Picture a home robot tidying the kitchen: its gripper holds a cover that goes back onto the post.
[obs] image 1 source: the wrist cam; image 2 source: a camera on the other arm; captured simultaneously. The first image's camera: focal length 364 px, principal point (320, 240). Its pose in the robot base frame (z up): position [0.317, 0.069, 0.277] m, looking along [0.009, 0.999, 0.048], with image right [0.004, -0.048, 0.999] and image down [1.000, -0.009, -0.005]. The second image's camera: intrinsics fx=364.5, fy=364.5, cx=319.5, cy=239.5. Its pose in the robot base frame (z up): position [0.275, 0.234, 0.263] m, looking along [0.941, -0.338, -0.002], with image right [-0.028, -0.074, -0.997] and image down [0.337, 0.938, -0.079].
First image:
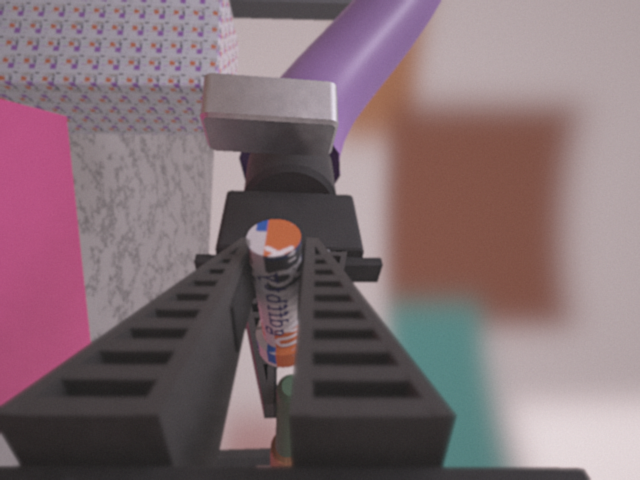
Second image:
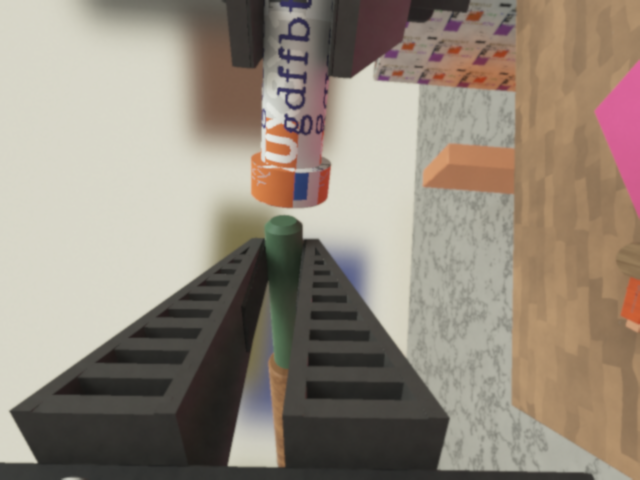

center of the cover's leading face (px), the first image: (285, 343)
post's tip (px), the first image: (292, 385)
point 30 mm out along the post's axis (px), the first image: (296, 336)
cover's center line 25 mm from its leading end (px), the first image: (280, 298)
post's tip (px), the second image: (283, 220)
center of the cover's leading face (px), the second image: (289, 194)
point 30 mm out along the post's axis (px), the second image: (278, 106)
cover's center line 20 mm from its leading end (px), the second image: (294, 105)
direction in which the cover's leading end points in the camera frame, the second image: [-0.09, 0.88, 0.46]
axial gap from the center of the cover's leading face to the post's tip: 12 mm
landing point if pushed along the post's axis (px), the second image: (291, 237)
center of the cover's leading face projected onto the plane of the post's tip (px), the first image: (284, 361)
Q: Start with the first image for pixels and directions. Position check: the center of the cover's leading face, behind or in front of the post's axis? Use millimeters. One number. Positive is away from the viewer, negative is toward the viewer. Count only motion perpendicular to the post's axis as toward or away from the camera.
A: 9
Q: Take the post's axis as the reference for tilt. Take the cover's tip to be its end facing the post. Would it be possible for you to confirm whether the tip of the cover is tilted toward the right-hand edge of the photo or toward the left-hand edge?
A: It is tilted toward the right-hand edge.
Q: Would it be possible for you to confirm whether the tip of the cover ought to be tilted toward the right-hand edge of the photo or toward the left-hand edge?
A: It ought to be tilted toward the left-hand edge.
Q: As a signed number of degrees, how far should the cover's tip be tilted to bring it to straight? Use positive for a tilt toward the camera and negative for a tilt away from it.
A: +2.3°
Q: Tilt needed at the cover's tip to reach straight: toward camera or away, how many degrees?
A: Toward, 2.3°
